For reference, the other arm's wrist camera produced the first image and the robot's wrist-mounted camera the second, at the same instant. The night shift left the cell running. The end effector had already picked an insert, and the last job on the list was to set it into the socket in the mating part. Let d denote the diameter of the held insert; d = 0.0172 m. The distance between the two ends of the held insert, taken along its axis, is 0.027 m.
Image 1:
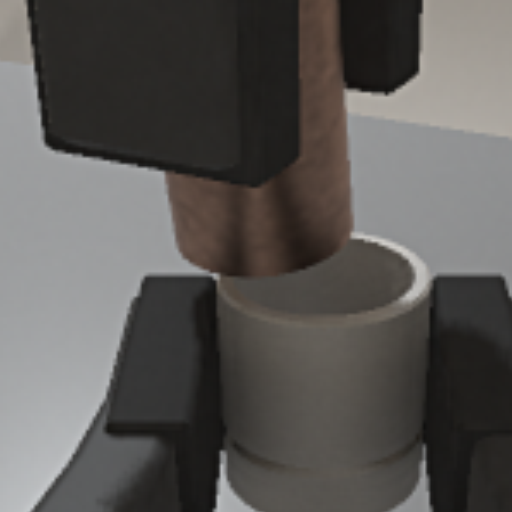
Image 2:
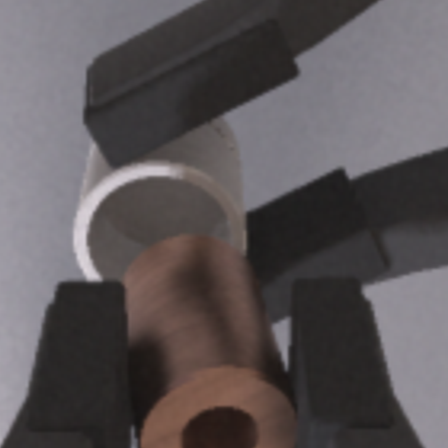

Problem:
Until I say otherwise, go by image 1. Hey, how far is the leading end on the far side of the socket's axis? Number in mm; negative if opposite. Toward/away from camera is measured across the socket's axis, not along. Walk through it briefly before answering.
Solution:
Image 1: leading end at [264, 229], socket at [323, 273]
Image 2: leading end at [188, 296], socket at [159, 243]
Let g be the gap along the axis, d the offset away from image 1's camera, and s the offset to the right in image 1
s ≈ -5.7 mm
In image 1 it looks 4.2 mm out along the axis: 0.9 g + 0.44 d + 0.01 s = 4.2
In image 2 it looks 3.9 mm across the axis (right is positive): -0.84 d - 0.54 s = 3.9
Solving: g = 5.2 mm, d = -1.0 mm
=> -1.0
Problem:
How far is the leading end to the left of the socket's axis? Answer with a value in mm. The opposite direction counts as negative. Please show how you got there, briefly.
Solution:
Leading end at [264, 229], socket at [323, 273]
Gap along the axis ≈ 5.2 mm
Pushed straight in, it lands at [265, 278]
Its miss has a component of 57.6 px to the left
Scale that way ≈ 10.09 px/mm
Offset = 57.6 / 10.09 = 5.7 mm
=> 5.7
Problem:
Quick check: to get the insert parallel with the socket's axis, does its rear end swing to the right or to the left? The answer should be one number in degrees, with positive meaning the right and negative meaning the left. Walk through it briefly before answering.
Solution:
Leading end at [264, 229]
10 mm back along its center line: [253, 135]
If it were straight, that would be at [262, 130]
The difference has a component of 8.4 px to the left
At about 10.92 px/mm, that's 8.4 / 10.92 = 0.8 mm
Its rear end leans asin(0.8 / 10) = 5° that way, so its leading end points to the right
=> 5
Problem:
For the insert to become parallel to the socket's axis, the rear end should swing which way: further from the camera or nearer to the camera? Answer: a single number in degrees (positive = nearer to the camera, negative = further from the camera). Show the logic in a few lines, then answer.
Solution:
Leading end at [264, 229]
10 mm back along its center line: [253, 135]
If it were straight, that would be at [262, 130]
The difference has a component of 3.7 px nearer to the camera
At about 3.64 px/mm, that's 3.7 / 3.64 = 1.0 mm
Its rear end leans asin(1.0 / 10) = 6° that way, so its leading end points further from the camera
=> -6
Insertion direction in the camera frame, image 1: [0.01, 0.86, 0.50]
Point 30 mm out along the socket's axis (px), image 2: [150, 385]
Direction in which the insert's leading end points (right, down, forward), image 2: [-0.12, -0.58, 0.81]
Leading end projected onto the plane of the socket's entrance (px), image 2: [189, 274]
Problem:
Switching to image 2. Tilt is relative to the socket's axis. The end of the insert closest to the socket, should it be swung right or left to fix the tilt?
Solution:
It should be swung right.
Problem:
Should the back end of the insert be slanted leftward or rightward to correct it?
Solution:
It should be slanted leftward.
